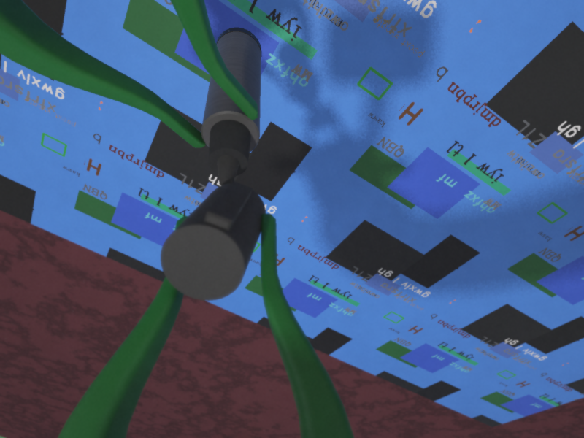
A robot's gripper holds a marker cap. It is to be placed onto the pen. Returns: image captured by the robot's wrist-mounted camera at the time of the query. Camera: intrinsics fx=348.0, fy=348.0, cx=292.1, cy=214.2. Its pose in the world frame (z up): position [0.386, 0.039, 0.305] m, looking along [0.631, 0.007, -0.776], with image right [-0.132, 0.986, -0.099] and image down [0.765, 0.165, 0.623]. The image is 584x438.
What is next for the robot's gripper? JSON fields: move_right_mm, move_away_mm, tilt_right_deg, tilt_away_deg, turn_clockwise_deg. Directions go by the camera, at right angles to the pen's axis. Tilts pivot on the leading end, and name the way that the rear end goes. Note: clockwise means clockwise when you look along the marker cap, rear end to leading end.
{"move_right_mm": -3.6, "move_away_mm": -0.6, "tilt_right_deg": 12, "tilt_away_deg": 30, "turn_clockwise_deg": 0}

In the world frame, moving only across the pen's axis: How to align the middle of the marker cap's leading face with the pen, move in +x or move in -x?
-x

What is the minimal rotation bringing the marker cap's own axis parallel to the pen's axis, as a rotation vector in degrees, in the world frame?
[-11, 30, -3]

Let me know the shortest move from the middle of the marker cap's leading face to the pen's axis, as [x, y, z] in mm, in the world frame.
[-0.8, -3.5, 0.8]

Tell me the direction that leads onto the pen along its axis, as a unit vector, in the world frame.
[-0.22, -0.17, -0.96]

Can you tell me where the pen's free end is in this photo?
(226, 183)

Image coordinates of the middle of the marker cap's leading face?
(235, 212)

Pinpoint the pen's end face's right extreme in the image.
(233, 183)

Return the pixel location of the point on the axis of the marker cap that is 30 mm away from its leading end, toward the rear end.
(204, 260)

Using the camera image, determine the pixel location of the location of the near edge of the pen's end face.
(226, 178)

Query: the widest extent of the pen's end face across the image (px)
14 px

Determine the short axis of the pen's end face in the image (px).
9 px

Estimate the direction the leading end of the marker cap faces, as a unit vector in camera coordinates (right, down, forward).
[0.07, -0.35, 0.93]

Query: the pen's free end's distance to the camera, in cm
11.1 cm

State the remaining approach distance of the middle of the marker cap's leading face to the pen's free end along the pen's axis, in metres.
0.0108 m

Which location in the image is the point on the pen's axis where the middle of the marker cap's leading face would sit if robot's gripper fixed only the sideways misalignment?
(223, 210)

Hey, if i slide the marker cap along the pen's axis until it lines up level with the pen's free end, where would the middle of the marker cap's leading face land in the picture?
(237, 185)

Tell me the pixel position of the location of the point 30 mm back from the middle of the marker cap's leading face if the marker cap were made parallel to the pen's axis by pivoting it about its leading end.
(229, 309)
